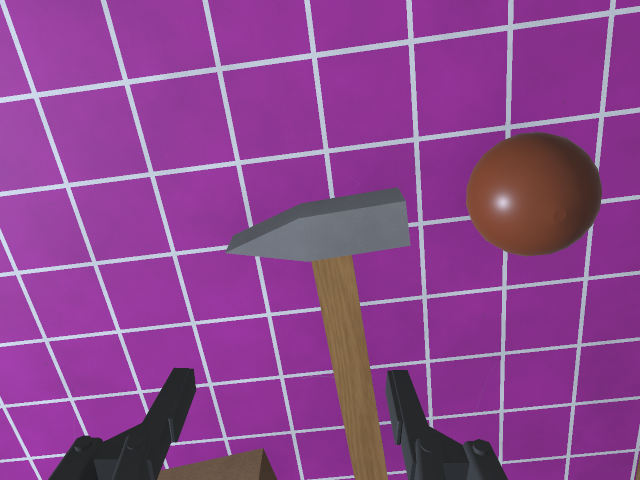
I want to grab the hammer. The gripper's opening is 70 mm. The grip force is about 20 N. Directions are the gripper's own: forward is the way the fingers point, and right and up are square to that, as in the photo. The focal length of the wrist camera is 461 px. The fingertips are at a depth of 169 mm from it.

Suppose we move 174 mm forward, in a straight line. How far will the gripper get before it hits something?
About 117 mm
